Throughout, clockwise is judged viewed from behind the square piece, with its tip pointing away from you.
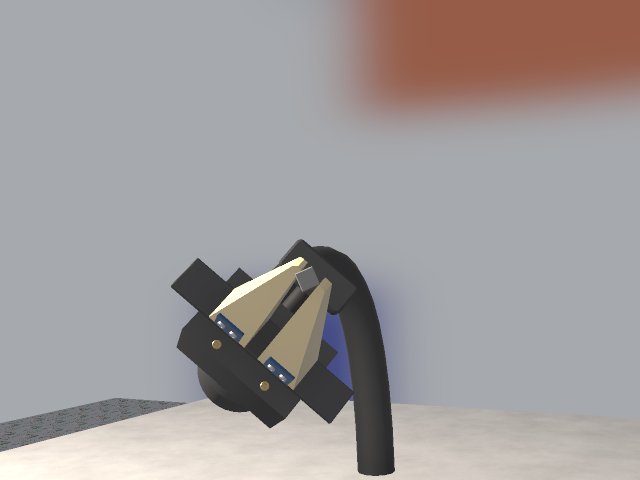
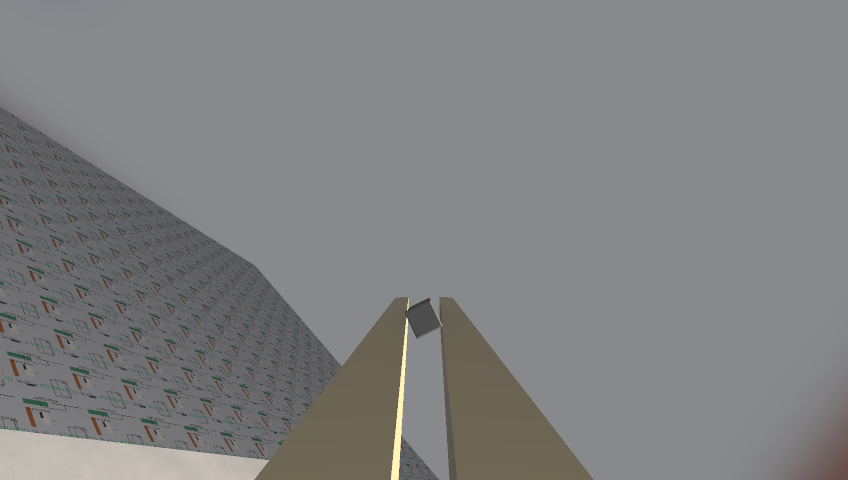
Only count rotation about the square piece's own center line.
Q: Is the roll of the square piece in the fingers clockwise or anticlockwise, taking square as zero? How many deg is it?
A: 25.8° anticlockwise

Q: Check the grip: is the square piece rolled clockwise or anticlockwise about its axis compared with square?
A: Anticlockwise
